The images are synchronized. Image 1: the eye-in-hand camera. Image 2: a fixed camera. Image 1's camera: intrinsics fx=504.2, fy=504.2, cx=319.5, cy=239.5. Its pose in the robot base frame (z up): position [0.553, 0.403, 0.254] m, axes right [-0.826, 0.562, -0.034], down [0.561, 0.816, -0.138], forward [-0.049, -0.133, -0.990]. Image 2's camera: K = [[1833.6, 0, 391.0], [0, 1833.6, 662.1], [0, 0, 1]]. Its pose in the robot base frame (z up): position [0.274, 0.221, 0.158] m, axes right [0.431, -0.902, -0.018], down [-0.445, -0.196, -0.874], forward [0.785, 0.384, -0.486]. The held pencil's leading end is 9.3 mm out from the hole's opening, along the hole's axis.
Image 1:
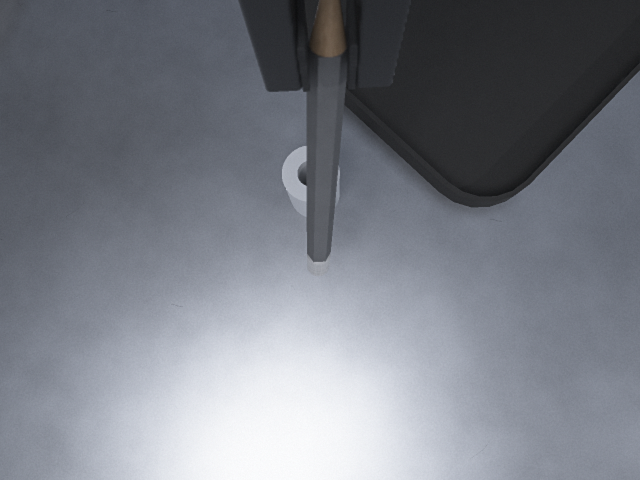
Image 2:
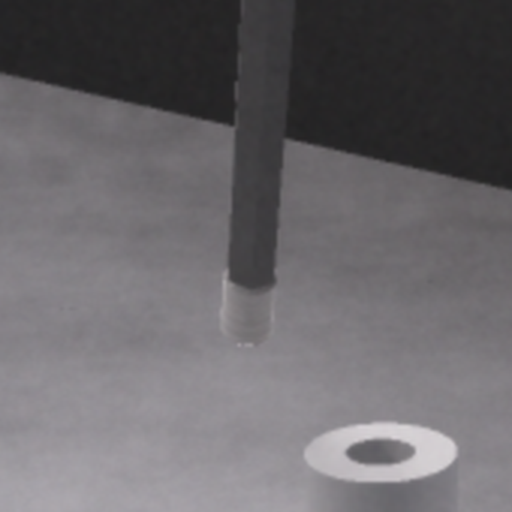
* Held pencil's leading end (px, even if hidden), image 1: [318, 266]
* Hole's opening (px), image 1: [310, 173]
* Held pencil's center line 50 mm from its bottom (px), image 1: [321, 200]
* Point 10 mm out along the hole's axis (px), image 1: [309, 166]
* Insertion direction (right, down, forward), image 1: [0.03, 0.14, 0.99]
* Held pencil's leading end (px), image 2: [246, 333]
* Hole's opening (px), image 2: [380, 451]
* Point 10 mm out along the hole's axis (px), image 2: [379, 395]
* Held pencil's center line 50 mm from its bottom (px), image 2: [262, 84]
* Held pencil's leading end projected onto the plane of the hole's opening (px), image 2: [249, 381]
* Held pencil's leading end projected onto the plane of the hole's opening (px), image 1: [319, 268]
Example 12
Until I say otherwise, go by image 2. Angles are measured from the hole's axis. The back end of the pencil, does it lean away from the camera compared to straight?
No
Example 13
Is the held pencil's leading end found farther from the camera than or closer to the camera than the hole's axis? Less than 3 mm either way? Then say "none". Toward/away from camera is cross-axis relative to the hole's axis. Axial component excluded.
Farther
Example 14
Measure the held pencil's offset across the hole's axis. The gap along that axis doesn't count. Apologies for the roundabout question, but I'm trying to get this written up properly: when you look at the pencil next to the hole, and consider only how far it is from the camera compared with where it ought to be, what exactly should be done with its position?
Move it closer to the camera
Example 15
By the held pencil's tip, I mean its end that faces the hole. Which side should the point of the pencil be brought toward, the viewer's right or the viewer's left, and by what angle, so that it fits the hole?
The viewer's right, 6°
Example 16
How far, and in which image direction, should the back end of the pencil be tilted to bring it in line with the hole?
6° to the left
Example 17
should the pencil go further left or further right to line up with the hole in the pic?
further right
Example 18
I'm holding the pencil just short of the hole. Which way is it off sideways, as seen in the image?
Left.
